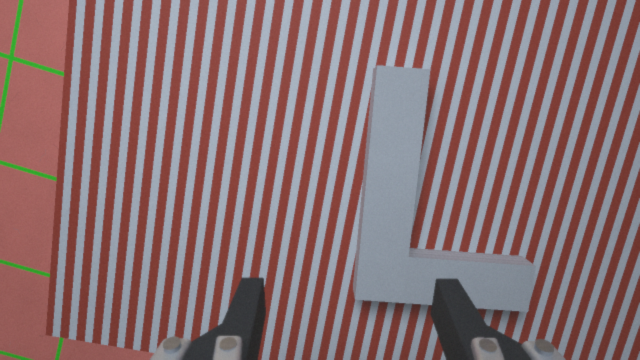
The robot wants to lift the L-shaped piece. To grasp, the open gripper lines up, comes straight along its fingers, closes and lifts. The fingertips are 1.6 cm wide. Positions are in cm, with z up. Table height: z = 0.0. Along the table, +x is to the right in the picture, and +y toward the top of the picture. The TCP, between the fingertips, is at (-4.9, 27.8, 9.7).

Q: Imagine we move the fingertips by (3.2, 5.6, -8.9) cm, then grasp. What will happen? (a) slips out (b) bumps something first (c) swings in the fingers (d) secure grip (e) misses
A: d
